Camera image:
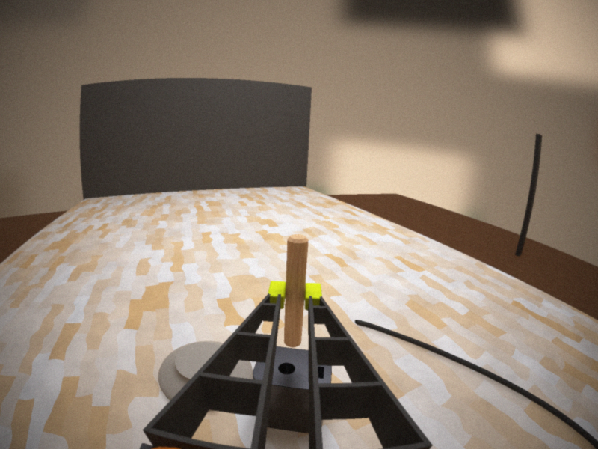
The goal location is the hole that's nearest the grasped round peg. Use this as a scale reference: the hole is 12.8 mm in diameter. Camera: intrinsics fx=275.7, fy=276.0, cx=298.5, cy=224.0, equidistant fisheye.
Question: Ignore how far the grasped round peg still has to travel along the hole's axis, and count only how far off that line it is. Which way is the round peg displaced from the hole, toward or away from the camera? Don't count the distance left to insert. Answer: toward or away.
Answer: away

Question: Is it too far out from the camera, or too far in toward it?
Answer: Too far out from the camera, 2.0 mm.

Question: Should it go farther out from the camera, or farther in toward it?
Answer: Farther in toward the camera, 2.0 mm.

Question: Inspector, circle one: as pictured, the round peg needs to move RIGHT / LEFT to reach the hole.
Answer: Left

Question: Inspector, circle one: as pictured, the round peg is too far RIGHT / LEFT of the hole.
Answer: Right

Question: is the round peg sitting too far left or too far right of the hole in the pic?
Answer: too far right
